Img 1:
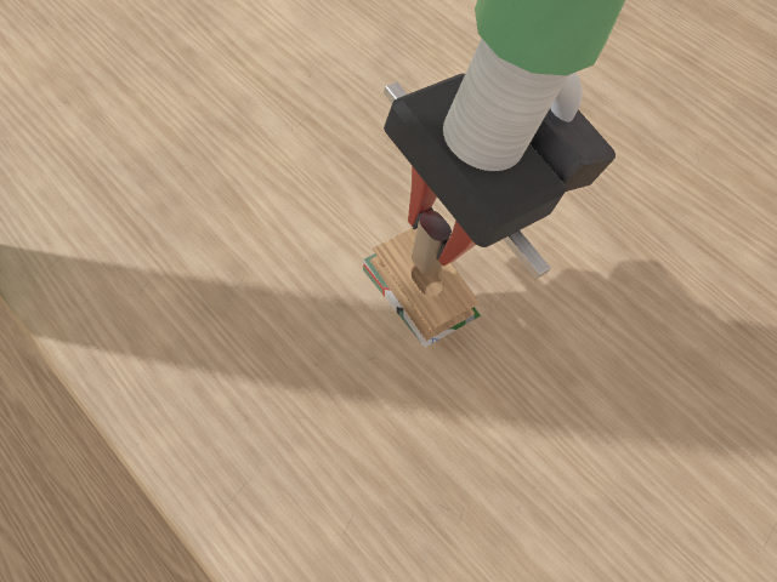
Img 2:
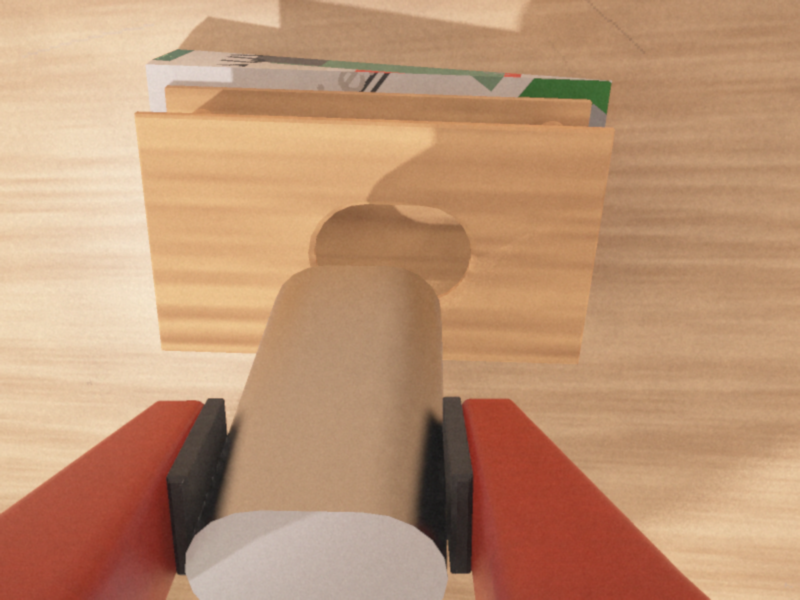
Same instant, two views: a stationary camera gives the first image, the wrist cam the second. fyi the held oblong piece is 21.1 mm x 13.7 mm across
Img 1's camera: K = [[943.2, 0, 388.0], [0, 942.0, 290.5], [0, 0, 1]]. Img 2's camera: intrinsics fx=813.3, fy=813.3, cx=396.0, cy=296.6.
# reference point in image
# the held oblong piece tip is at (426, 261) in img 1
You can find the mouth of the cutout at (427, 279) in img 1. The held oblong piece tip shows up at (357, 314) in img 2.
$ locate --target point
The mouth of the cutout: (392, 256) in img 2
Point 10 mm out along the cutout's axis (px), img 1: (429, 271)
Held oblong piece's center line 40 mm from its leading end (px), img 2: (319, 553)
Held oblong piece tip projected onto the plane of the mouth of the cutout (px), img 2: (363, 260)
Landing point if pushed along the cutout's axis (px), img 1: (422, 274)

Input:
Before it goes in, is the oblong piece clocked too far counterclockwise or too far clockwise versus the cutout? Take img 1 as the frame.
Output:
counterclockwise

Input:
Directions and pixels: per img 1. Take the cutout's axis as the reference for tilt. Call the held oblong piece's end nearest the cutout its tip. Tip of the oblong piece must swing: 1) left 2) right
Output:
1

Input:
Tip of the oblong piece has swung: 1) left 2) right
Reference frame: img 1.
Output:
2

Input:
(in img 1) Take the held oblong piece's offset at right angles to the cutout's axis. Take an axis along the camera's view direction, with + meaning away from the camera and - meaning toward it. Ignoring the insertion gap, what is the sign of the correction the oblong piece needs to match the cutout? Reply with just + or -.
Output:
-

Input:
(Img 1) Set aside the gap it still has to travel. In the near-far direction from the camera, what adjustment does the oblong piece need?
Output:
Move it nearer the camera.

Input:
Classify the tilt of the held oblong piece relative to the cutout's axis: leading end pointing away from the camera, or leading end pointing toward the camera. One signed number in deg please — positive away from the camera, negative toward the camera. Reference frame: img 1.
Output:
0

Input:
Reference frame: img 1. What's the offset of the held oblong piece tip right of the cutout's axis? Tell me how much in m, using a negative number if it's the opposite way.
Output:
-0.0036

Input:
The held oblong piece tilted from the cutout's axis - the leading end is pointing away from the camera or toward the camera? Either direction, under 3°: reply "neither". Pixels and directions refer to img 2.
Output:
neither
